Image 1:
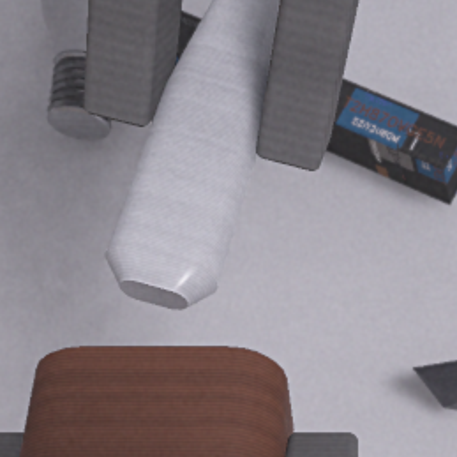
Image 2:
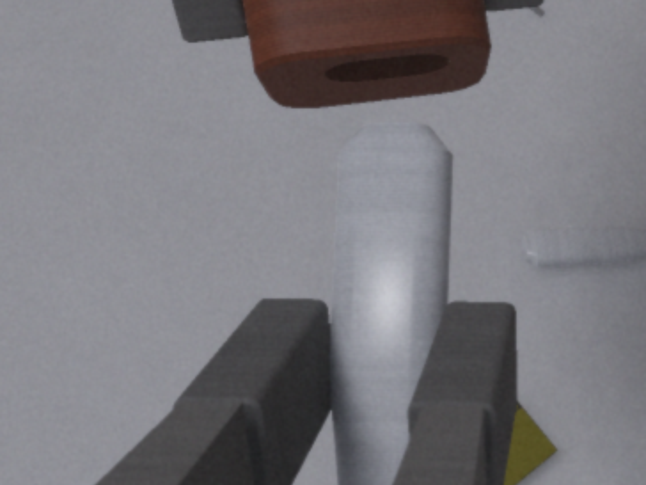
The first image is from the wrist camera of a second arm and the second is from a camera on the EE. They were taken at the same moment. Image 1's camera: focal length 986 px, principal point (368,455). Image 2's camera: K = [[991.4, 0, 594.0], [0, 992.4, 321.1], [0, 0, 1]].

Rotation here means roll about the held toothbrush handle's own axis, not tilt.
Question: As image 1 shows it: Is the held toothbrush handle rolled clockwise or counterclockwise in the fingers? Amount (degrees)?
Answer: 3° clockwise
